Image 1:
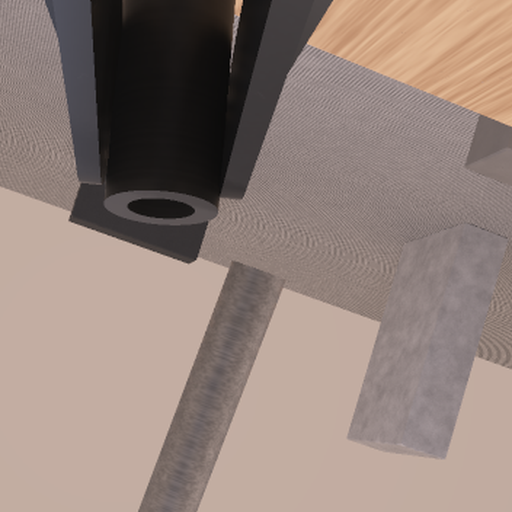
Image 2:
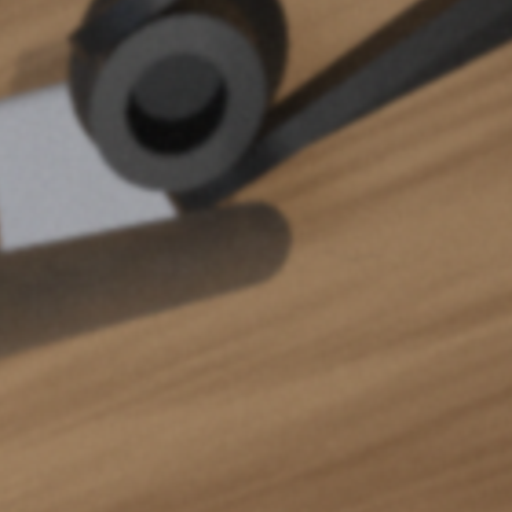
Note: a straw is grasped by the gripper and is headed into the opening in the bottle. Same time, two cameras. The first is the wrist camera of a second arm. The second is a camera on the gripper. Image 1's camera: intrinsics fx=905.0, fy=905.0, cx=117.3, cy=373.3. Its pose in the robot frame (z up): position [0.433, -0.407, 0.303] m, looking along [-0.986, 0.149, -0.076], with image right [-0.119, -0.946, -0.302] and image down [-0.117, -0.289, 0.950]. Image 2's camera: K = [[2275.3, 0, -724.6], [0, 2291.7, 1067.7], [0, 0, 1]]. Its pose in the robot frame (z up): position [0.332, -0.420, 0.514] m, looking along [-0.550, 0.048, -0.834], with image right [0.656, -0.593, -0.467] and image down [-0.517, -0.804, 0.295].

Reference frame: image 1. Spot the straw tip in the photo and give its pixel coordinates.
[258, 270]
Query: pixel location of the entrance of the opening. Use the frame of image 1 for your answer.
[160, 208]
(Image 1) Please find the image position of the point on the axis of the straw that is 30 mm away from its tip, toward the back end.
[179, 478]
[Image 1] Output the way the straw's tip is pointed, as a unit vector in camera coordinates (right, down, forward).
[0.34, -0.93, -0.13]
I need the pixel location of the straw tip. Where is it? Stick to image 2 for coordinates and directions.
[249, 244]
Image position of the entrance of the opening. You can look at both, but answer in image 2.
[176, 105]
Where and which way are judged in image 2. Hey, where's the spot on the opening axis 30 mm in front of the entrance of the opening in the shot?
[175, 147]
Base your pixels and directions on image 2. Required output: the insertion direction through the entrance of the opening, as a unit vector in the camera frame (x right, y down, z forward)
[0.33, -0.46, 0.82]
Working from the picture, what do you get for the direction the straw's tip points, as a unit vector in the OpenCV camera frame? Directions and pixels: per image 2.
[0.63, -0.33, 0.71]
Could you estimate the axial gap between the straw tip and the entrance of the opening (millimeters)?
7 mm
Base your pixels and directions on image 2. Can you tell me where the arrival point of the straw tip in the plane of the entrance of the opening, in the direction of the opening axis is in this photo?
[247, 232]
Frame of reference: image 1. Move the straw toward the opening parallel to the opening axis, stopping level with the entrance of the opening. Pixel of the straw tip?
[262, 218]
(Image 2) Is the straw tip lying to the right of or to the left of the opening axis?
right
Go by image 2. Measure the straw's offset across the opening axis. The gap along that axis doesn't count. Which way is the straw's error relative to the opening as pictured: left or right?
Right
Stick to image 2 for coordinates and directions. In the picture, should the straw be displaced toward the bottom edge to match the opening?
No
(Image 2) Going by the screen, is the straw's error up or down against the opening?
The error is down on the screen.
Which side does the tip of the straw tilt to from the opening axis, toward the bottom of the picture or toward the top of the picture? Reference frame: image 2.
down
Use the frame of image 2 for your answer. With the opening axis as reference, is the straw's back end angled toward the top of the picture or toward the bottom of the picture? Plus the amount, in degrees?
up, 3 degrees
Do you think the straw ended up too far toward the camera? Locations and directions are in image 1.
No
